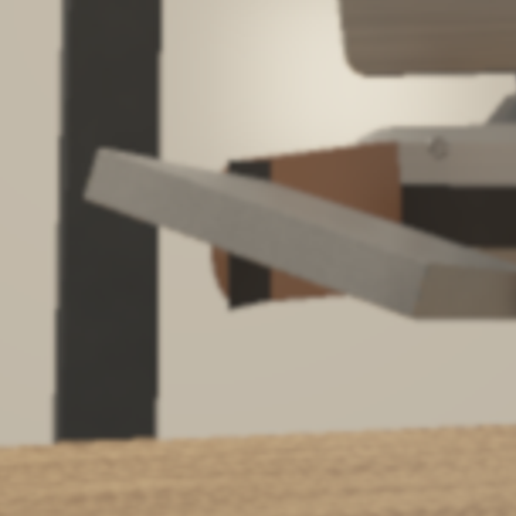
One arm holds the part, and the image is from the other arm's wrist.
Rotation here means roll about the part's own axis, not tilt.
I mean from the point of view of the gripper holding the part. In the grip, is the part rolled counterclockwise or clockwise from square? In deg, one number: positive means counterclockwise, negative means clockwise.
17
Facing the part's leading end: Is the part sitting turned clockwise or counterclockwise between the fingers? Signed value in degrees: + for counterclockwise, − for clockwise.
-17
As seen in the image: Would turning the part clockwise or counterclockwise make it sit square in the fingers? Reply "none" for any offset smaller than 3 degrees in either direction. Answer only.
Counterclockwise
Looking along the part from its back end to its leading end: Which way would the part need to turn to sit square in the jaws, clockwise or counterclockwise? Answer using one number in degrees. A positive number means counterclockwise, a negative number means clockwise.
-17
